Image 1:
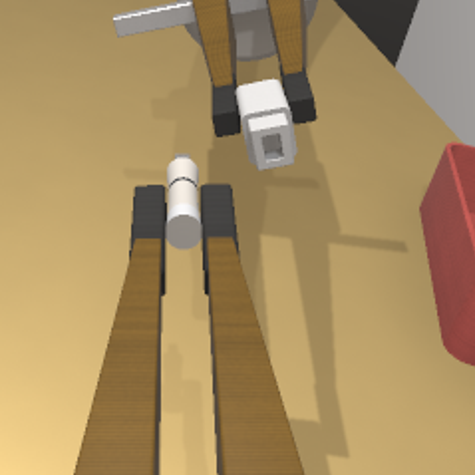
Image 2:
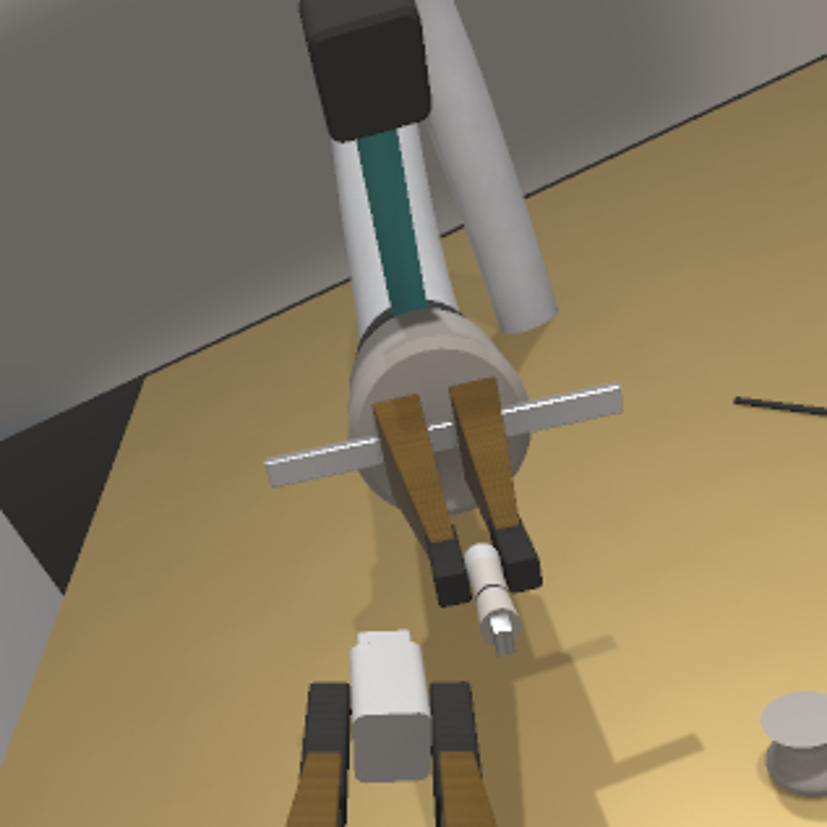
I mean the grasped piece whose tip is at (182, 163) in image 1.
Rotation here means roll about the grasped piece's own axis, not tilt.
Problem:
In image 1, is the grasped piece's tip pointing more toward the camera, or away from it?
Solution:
Away

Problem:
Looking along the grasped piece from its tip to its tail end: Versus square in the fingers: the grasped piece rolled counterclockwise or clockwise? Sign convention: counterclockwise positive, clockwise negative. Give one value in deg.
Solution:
0.0
